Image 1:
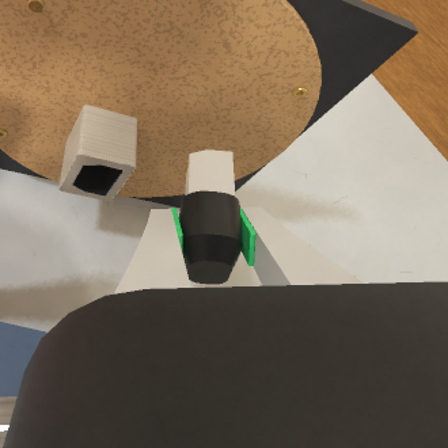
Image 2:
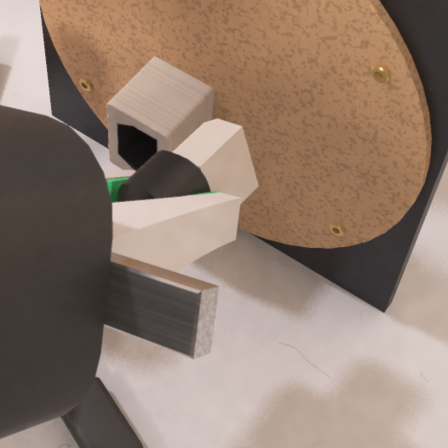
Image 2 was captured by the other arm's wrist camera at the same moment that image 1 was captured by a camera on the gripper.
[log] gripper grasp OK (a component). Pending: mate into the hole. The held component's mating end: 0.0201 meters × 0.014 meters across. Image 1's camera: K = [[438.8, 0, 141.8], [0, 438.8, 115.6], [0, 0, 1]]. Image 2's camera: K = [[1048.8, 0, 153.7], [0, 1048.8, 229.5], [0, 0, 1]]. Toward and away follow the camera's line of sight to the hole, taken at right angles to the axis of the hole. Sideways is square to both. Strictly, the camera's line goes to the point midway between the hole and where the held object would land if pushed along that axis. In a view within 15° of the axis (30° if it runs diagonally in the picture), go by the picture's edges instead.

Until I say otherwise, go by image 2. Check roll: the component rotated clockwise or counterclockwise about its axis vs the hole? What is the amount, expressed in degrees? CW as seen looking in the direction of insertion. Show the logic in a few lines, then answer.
Across its tip, its midline runs from [222, 119] to [239, 178]
Matched to the hole, that would run from [233, 124] to [228, 172]
So it's rolled about 22° counterclockwise
Final answer: 22° counterclockwise
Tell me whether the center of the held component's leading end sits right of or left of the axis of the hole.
Right
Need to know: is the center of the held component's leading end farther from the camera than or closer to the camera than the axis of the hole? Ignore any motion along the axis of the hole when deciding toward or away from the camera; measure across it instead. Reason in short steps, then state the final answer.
Image 2: tip at [230, 149], hole at [137, 150]
Image 1: tip at [207, 166], hole at [95, 179]
Let g be the gap along the axis, d the offset away from image 2's camera, and s the offset to the right in image 2
s ≈ 18.9 mm
In image 2 it looks -17.1 mm out along the axis: 0.87 g + 0.49 d - 0.02 s = -17.1
In image 1 it looks 38.3 mm across the axis (right is positive): -0.62 d + 0.78 s = 38.3
Solving: g = 2.2 mm, d = -38.0 mm
Final answer: Closer
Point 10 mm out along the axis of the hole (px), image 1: [93, 203]
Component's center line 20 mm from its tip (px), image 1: [208, 218]
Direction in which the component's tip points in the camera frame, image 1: [0.08, -0.75, 0.66]
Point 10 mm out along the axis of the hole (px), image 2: [116, 172]
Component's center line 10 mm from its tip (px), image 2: [206, 172]
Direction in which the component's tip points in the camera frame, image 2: [0.65, -0.63, 0.43]
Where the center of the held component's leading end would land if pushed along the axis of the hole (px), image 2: [235, 144]
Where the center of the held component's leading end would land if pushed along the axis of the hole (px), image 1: [206, 162]
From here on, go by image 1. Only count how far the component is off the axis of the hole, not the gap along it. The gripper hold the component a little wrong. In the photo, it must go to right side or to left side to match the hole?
Left side
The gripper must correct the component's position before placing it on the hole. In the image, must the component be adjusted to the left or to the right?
To the left
